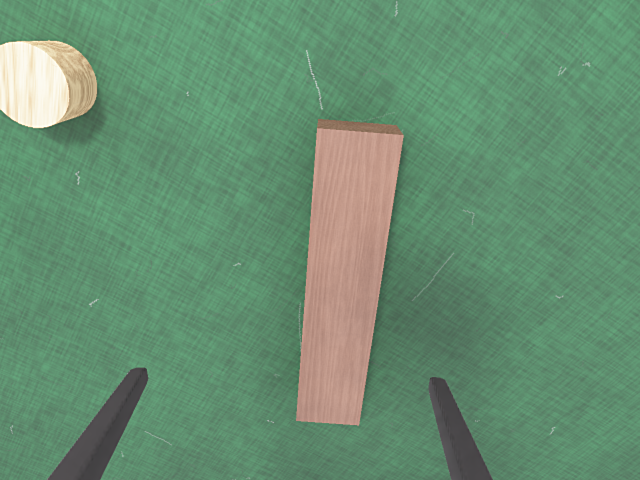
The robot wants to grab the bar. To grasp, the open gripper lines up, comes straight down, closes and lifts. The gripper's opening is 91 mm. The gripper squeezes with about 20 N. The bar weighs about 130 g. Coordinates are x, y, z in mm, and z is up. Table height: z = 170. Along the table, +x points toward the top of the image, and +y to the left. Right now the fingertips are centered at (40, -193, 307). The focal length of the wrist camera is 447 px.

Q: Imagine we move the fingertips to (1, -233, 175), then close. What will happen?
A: It's held firmly, and lifts cleanly.

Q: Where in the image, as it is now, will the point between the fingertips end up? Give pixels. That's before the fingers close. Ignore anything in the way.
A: (372, 280)

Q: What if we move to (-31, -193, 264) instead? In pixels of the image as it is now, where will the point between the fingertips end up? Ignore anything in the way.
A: (300, 432)

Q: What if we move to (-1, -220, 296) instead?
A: (363, 443)

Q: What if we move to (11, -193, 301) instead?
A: (291, 429)

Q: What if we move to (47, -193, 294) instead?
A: (290, 337)
